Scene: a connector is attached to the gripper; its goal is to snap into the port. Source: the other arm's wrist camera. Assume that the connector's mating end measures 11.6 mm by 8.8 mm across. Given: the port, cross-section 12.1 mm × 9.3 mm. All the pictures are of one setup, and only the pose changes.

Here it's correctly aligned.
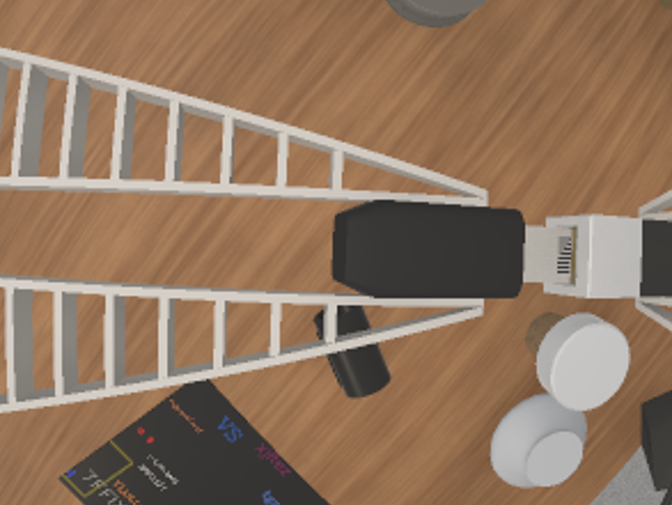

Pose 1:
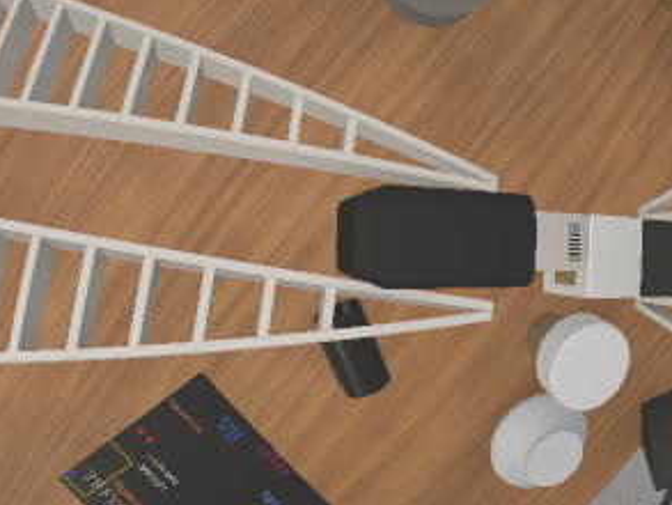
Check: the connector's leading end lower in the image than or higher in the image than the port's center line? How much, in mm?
Higher, 2.8 mm

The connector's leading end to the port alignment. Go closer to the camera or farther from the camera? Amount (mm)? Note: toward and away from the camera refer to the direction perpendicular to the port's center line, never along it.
Farther, 4.0 mm

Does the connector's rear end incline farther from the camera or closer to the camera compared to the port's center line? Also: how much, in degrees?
Closer, 2 degrees

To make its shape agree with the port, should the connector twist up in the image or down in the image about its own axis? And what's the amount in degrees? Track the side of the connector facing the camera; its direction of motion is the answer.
Down, 1 degree

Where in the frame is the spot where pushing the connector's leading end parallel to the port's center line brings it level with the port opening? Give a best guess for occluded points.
(577, 242)

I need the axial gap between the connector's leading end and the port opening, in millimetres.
1.6 mm

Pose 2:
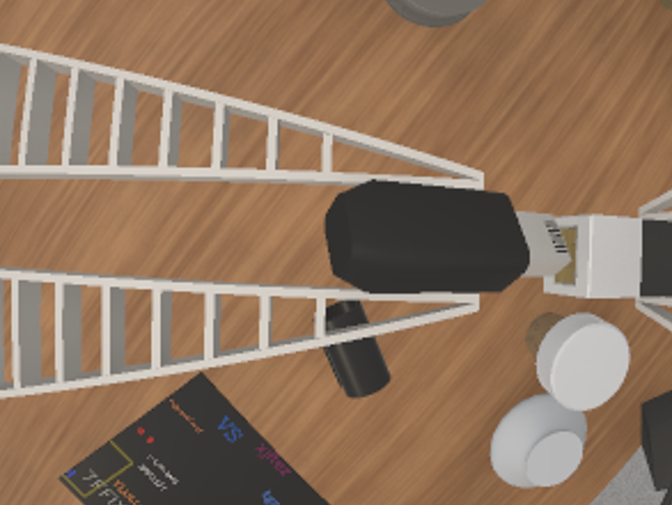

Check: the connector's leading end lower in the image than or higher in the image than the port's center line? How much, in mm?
Higher, 2.1 mm

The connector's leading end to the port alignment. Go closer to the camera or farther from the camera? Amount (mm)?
0.0 mm

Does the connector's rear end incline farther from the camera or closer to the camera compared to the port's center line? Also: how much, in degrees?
Closer, 7 degrees

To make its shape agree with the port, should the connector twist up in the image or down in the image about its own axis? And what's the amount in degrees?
Down, 32 degrees

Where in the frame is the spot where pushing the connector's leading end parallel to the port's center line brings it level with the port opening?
(566, 245)

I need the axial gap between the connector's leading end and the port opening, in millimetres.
3.5 mm

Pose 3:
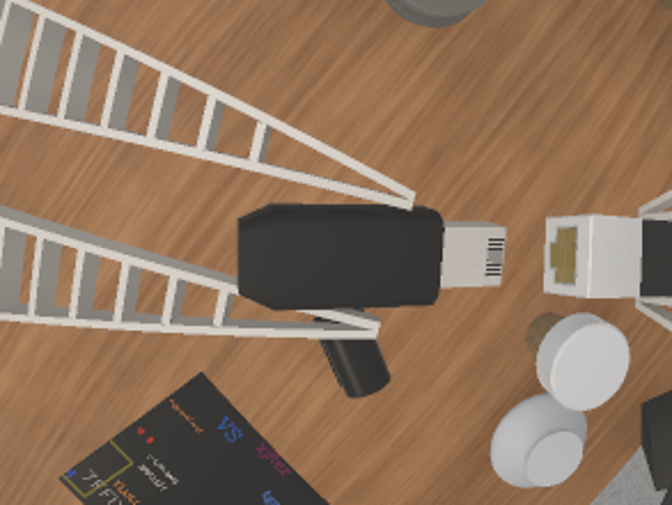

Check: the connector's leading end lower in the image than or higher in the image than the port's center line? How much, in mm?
0.0 mm

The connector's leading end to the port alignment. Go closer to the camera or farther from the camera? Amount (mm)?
Farther, 1.4 mm

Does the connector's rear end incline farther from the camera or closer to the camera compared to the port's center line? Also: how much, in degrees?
Farther, 2 degrees

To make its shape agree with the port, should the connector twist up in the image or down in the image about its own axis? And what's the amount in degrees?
Up, 11 degrees

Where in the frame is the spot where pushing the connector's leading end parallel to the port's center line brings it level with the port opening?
(569, 255)

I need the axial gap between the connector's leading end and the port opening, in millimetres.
19.3 mm

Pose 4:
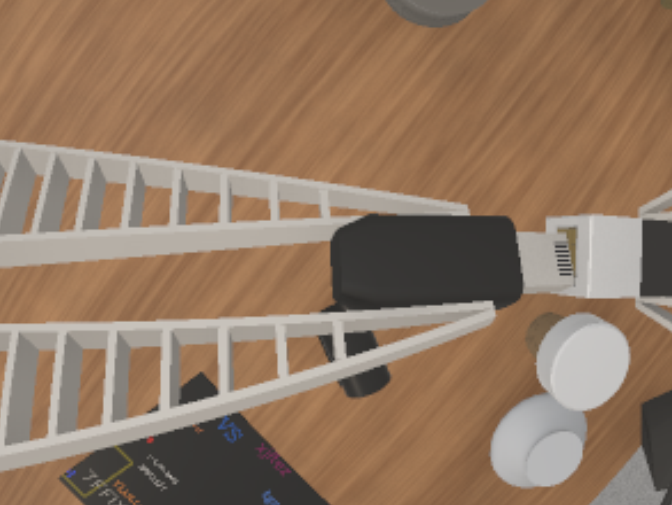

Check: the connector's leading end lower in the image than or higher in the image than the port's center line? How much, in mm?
Lower, 1.6 mm

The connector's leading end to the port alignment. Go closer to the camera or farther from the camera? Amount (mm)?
0.0 mm

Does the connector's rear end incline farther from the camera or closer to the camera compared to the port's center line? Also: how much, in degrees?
Farther, 4 degrees

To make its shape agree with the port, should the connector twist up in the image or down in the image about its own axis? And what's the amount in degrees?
Down, 18 degrees

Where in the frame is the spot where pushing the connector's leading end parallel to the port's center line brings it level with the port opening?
(565, 262)

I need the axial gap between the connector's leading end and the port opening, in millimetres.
0.6 mm

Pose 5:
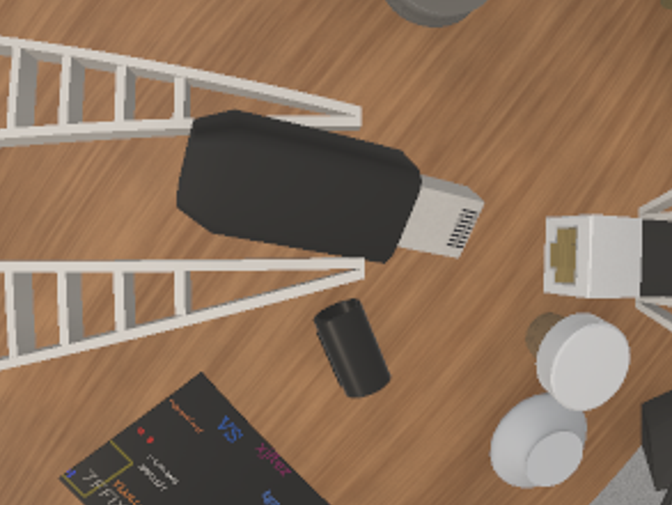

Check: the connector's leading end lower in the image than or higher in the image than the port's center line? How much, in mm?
Higher, 5.6 mm

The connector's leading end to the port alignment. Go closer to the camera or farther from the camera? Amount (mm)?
Farther, 7.2 mm

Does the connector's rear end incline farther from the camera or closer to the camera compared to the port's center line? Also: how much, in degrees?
Closer, 6 degrees

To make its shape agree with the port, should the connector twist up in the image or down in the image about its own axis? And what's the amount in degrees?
Up, 30 degrees

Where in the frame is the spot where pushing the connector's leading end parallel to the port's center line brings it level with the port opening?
(587, 230)

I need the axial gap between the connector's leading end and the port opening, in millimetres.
30.0 mm
